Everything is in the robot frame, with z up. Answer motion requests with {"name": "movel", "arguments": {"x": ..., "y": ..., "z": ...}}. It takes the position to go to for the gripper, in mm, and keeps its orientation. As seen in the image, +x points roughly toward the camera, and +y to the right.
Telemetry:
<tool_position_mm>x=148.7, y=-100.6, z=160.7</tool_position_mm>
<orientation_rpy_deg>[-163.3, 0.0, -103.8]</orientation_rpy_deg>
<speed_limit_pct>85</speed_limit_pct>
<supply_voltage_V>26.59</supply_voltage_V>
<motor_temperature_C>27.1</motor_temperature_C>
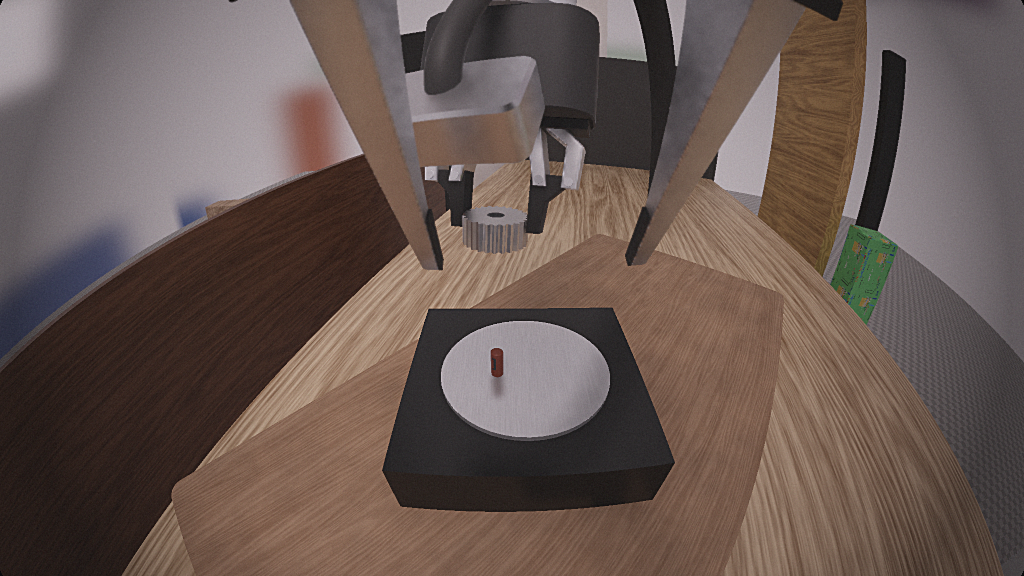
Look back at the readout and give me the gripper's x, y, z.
x=148.7, y=-100.6, z=160.7
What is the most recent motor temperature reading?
27.1 C
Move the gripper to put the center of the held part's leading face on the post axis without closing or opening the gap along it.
{"name": "movel", "arguments": {"x": 144.9, "y": -101.5, "z": 160.7}}
